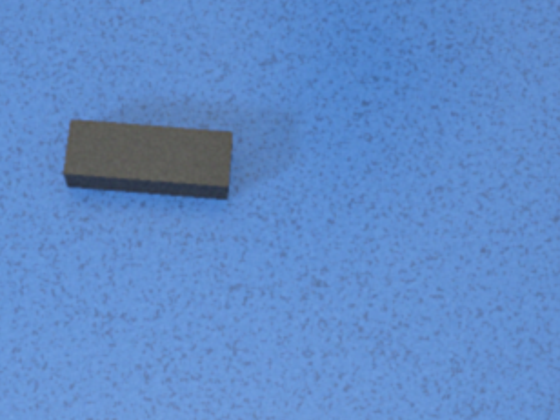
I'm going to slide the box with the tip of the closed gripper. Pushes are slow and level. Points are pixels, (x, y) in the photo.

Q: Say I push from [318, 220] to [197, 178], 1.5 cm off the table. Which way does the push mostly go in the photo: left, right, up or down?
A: left

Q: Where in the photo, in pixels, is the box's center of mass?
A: [149, 159]

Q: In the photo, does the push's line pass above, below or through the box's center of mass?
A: Through it

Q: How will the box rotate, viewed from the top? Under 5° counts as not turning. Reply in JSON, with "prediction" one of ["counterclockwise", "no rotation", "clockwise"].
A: {"prediction": "no rotation"}
